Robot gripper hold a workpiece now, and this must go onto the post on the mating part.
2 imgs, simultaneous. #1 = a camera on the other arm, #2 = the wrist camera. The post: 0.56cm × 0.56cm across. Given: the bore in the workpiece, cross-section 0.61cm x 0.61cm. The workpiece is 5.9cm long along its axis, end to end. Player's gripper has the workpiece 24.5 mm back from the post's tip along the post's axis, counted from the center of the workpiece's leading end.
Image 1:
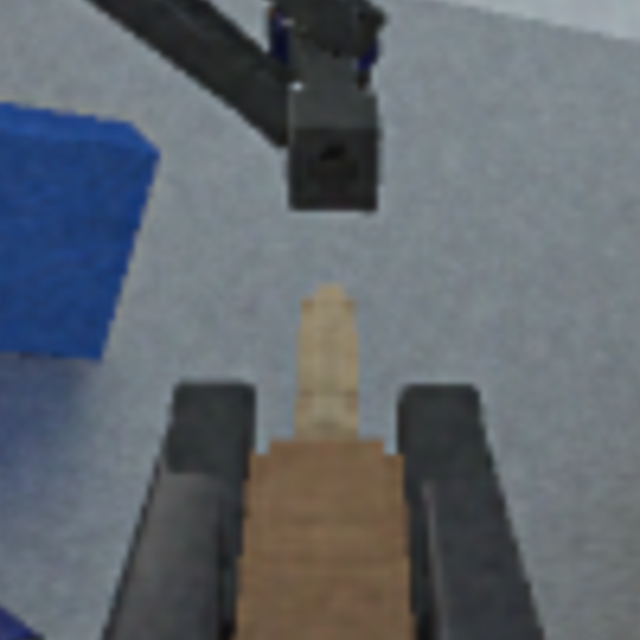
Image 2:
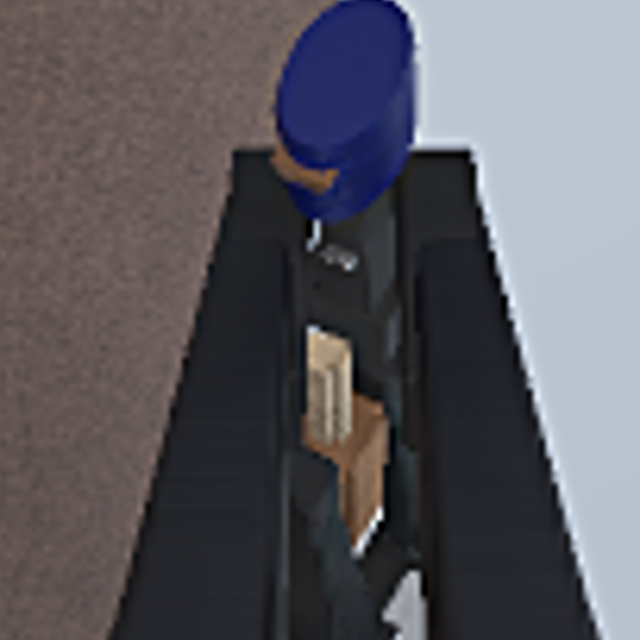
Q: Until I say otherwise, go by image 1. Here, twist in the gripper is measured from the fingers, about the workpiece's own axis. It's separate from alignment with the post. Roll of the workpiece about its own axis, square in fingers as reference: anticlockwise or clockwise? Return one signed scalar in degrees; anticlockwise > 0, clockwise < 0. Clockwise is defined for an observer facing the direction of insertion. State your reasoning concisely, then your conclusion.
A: Across its leading end, its midline runs from [288, 168] to [380, 172]
Square in the fingers, that would run from [294, 149] to [373, 191]
So it's rolled about 27° clockwise
=> -27
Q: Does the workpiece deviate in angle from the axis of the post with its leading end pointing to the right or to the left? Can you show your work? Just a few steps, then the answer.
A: Leading end at [334, 170]
30 mm back along its center line: [327, 83]
If it were straight, that would be at [335, 79]
The difference has a component of 8.1 px to the left
At about 7.81 px/mm, that's 8.1 / 7.81 = 1.0 mm
Its back end leans asin(1.0 / 30) = 2° that way, so its leading end points to the right
=> Right
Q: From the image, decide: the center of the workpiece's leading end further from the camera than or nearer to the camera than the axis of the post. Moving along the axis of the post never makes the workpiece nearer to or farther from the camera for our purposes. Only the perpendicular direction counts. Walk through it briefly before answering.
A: Image 1: leading end at [334, 170], post at [328, 309]
Image 2: leading end at [366, 301], post at [326, 350]
Let g be the gap along the axis, d the offset away from image 1's camera, and s the offset to the right in image 1
s ≈ 0.5 mm
In image 1 it looks 15.7 mm out along the axis: 0.46 g - 0.89 d = 15.7
In image 2 it looks 5.1 mm out along the axis: 0.3 g + 0.51 d + 0.8 s = 5.1
Solving: g = 24.3 mm, d = -5.1 mm
=> Nearer
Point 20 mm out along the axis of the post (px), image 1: [329, 227]
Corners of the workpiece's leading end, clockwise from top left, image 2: [345, 240], [431, 281], [387, 363], [300, 321]
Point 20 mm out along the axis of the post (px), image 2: [324, 296]
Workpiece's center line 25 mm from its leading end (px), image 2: [358, 221]
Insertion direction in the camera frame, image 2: [-0.02, 0.53, 0.85]
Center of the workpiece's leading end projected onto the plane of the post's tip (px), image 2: [365, 367]
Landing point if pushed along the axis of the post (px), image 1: [333, 265]
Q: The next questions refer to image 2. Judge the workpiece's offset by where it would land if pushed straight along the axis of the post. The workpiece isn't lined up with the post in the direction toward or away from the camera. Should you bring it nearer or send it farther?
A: Farther
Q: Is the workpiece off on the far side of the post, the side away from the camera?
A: No
